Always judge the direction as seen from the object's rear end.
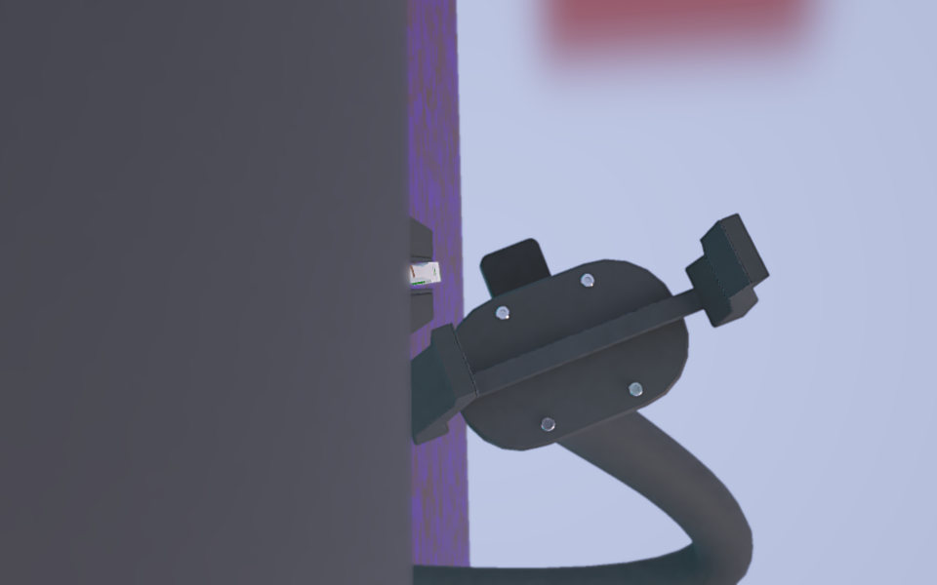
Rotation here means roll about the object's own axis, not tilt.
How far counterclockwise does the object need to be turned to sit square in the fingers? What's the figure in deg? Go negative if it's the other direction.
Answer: -9
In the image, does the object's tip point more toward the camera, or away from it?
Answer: away
